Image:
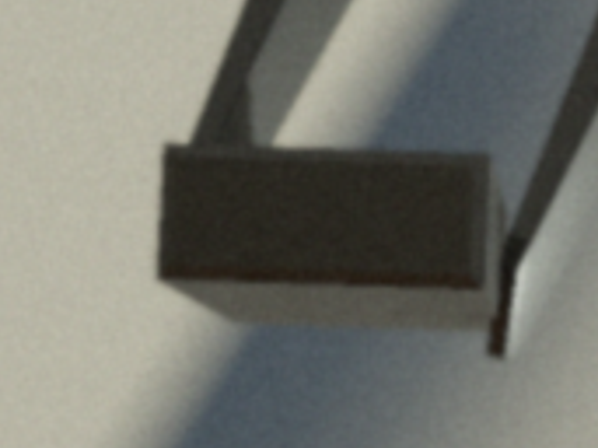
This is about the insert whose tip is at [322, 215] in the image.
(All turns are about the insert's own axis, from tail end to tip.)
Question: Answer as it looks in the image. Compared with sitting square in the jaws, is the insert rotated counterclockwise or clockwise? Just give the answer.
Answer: Counterclockwise
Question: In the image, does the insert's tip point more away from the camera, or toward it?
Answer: Toward
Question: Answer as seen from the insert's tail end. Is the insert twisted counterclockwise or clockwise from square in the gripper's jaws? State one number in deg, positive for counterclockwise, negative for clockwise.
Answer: -14
